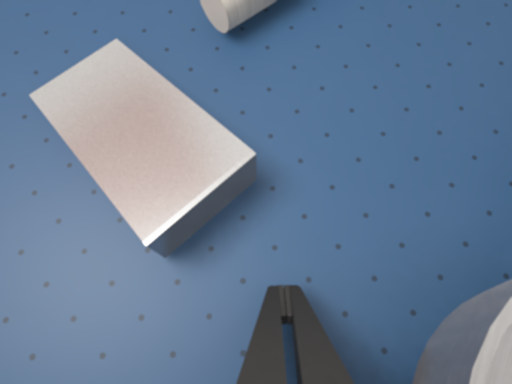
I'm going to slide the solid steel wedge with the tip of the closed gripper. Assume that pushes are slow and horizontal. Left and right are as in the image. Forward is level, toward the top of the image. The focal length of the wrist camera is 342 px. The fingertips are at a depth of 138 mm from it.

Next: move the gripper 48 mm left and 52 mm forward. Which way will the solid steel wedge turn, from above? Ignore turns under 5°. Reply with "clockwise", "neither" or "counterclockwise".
neither
